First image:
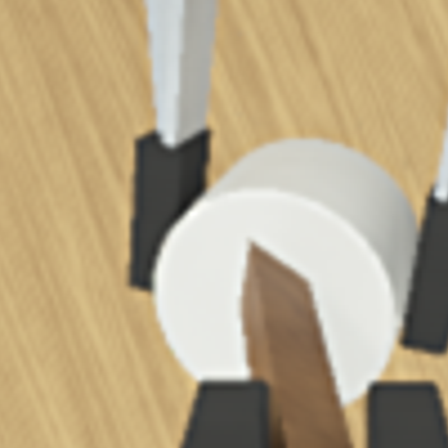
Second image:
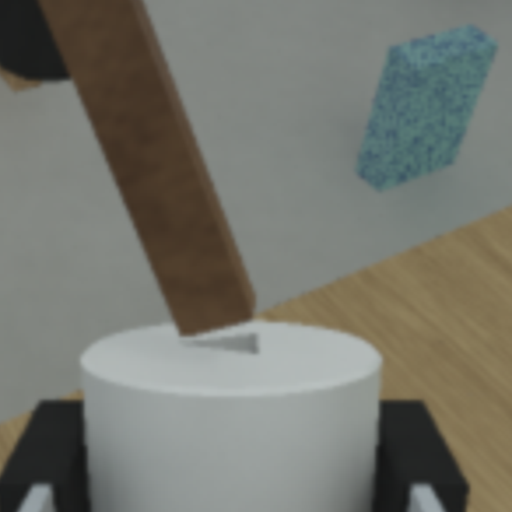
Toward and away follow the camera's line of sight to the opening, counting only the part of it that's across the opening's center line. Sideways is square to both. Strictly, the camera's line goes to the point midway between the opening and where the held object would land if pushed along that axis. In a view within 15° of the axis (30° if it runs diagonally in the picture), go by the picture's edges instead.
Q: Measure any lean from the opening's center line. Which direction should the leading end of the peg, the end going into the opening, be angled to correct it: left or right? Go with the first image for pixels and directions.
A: right
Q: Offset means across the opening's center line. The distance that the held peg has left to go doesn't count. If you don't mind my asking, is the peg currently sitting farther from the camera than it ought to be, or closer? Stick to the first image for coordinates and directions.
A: closer
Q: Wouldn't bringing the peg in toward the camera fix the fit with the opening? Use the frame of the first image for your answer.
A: No
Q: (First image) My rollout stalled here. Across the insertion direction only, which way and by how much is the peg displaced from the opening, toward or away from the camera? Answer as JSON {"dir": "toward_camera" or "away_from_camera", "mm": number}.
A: {"dir": "toward_camera", "mm": 15}
